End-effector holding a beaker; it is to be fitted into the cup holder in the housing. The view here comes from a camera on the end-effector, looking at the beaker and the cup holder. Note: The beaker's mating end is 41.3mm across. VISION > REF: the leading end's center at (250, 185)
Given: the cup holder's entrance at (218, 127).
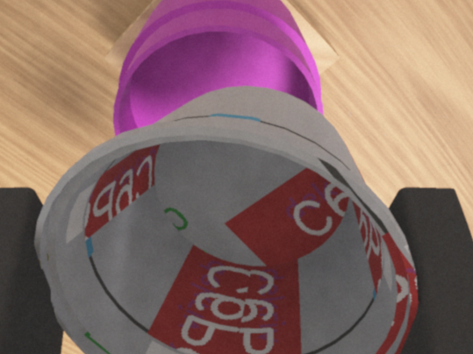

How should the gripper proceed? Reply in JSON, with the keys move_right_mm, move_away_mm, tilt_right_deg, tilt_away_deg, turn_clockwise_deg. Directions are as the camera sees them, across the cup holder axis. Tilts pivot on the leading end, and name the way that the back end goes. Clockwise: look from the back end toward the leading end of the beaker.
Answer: {"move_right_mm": -6.8, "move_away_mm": -2.7, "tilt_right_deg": 10, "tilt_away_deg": 6, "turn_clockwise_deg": 0}
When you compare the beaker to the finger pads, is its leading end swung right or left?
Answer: Right
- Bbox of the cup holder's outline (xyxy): [118, 32, 318, 206]
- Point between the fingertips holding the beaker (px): (216, 227)
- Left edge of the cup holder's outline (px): (119, 130)
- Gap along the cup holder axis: 19.2 mm
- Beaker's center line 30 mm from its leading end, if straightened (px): (256, 302)
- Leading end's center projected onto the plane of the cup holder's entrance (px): (247, 137)
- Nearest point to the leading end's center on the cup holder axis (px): (215, 174)
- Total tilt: 12°
